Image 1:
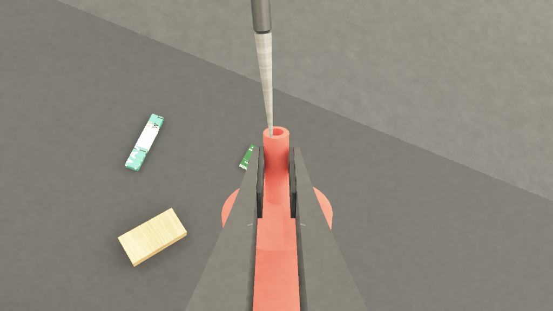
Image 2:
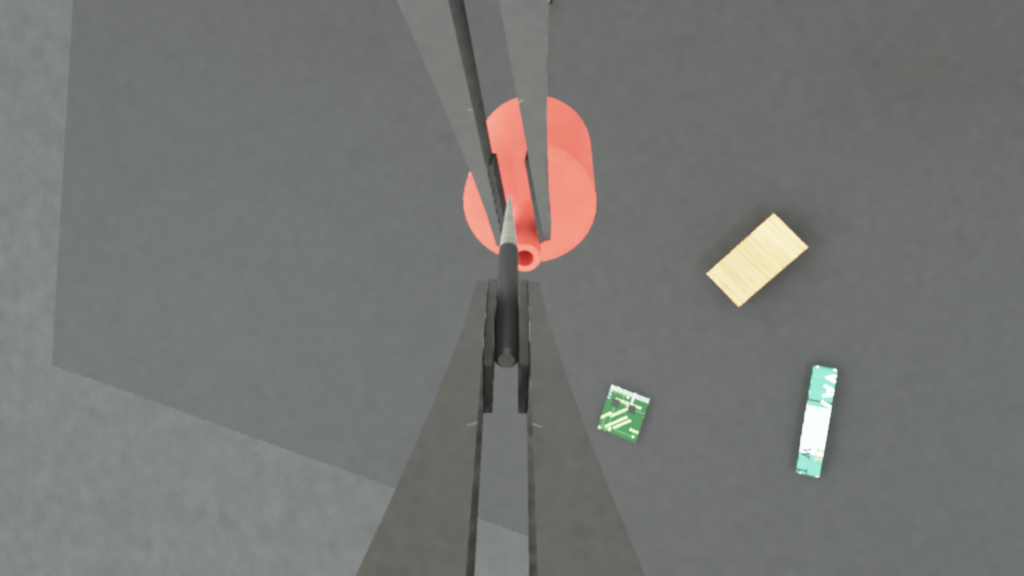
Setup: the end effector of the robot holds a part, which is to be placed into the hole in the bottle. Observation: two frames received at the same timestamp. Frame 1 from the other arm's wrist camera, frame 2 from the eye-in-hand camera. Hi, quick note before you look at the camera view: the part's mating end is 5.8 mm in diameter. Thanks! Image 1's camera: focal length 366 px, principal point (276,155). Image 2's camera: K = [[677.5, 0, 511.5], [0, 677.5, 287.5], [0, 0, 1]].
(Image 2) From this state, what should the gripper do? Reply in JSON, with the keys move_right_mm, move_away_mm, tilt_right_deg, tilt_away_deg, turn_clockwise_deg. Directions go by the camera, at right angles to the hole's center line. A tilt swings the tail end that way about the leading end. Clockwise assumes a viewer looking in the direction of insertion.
{"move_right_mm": 8.4, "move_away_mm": 34.9, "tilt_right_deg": -3, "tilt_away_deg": 0, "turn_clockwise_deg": 0}
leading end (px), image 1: (271,137)
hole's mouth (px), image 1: (276,131)
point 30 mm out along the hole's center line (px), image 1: (275,72)
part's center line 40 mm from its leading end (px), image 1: (262,30)
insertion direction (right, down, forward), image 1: [0.01, 0.85, 0.52]
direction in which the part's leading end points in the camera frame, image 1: [0.06, 0.86, 0.51]
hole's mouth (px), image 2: (524,258)
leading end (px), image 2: (509,195)
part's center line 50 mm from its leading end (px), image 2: (508,267)
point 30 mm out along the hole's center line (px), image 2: (520,299)
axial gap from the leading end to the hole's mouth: 16.6 mm
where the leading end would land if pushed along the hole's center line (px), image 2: (512,176)
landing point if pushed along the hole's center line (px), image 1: (272,172)
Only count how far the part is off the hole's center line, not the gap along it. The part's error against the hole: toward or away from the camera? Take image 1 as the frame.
Toward
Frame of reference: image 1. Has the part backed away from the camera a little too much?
No
